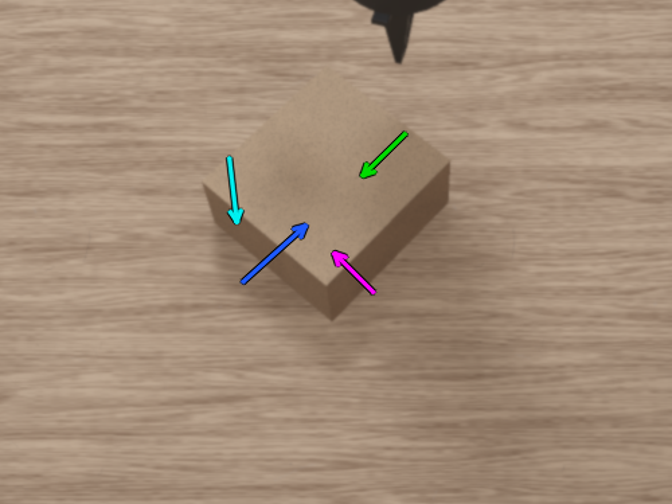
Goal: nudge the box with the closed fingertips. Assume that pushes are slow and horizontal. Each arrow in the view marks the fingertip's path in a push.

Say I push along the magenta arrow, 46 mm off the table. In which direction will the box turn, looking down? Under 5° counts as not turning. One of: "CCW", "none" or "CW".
CW
